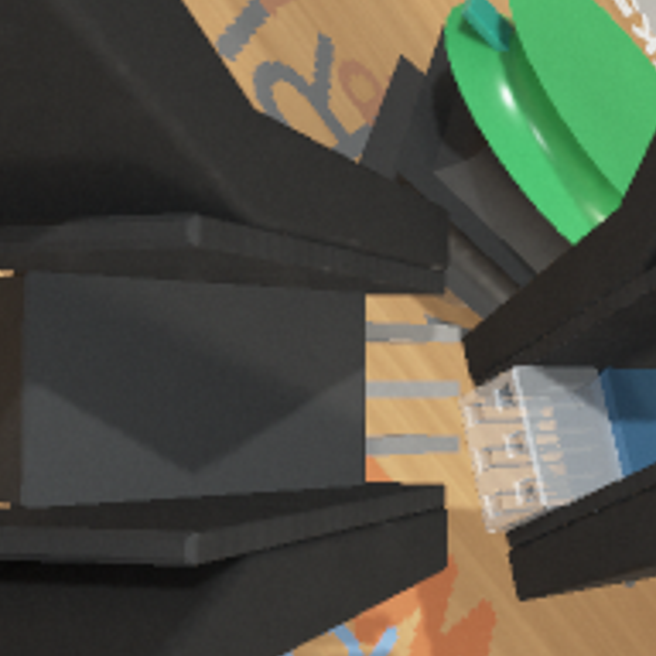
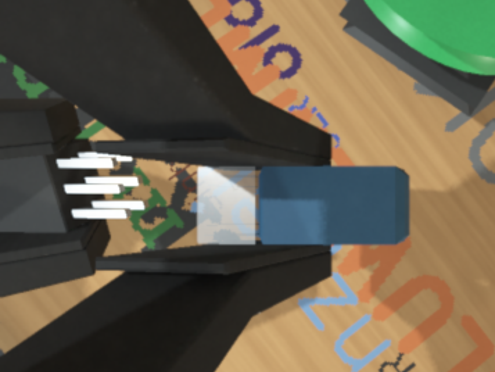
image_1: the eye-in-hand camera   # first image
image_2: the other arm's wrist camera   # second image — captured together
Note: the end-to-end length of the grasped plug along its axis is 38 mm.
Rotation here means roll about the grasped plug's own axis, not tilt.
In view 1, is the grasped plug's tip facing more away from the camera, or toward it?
Away
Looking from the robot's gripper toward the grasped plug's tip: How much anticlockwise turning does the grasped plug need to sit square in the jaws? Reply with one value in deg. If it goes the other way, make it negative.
0
